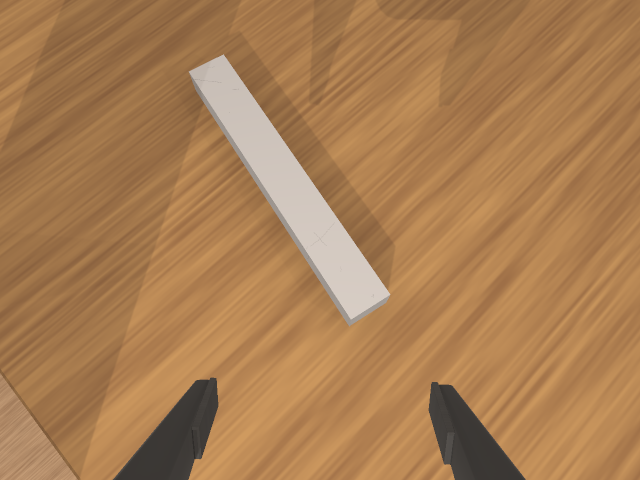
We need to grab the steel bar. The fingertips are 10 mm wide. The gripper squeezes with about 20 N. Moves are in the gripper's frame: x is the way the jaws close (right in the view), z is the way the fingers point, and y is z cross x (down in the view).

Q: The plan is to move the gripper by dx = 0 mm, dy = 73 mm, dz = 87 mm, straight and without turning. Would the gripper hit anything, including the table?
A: Yes.

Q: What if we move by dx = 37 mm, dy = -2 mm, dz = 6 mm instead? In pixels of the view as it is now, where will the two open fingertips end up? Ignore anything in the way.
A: (339, 374) and (545, 378)

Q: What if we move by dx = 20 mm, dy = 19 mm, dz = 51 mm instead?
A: (295, 354) and (450, 357)
